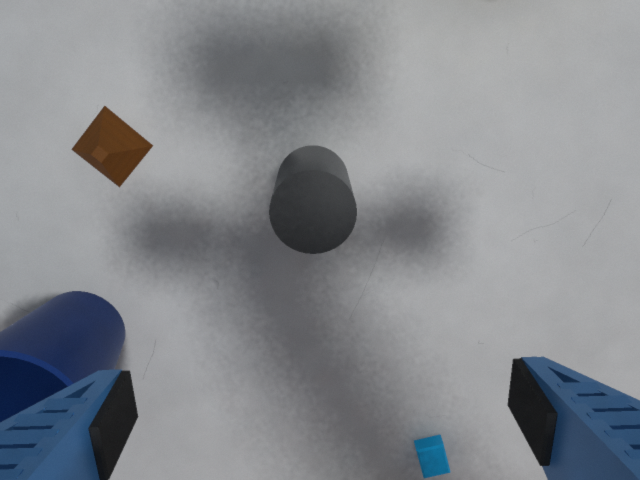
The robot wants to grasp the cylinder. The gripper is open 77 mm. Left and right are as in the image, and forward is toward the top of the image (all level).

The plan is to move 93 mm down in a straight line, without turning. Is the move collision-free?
Yes.
